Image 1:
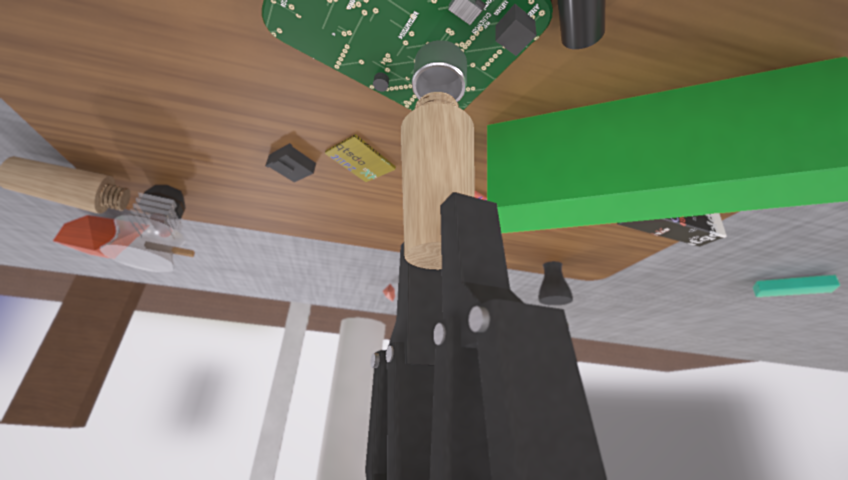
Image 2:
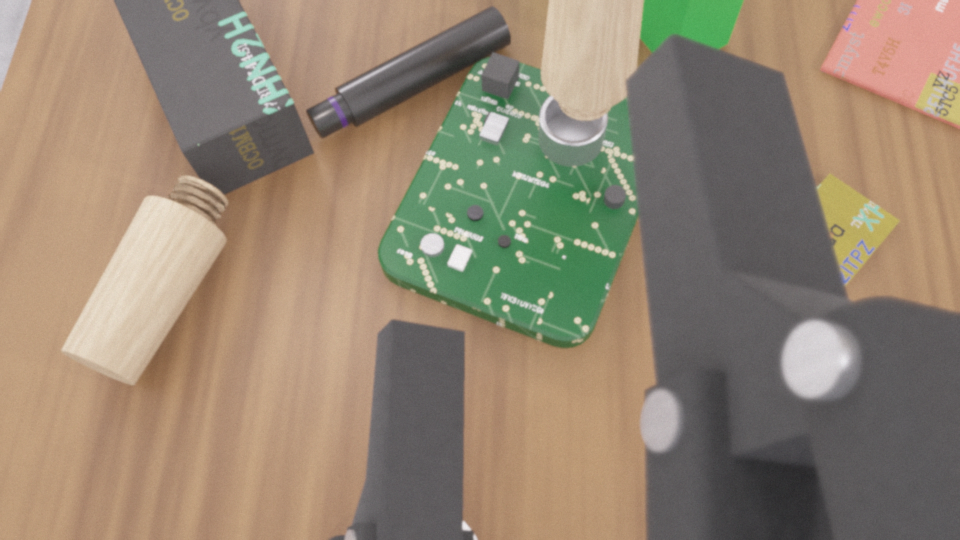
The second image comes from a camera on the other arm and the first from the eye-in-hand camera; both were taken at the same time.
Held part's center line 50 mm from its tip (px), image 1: [439, 231]
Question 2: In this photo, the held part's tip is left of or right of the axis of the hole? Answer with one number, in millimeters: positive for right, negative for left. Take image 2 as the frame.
3
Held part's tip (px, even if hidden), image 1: [436, 107]
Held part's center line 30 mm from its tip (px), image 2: [593, 21]
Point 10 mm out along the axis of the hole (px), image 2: [576, 95]
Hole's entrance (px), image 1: [438, 87]
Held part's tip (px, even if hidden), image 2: [585, 100]
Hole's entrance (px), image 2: [573, 115]
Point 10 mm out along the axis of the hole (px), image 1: [437, 107]
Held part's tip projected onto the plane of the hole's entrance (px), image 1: [437, 93]
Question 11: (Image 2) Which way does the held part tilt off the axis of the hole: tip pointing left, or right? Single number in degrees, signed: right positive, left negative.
1
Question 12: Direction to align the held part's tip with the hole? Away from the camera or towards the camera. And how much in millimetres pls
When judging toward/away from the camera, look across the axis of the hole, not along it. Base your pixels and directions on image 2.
Towards, 1 mm
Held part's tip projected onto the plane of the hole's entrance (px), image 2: [583, 115]
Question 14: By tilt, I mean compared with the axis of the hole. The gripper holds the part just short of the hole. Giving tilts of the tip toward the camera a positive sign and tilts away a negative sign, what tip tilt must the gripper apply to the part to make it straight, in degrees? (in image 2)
-4°
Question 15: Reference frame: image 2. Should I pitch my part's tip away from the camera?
Yes.
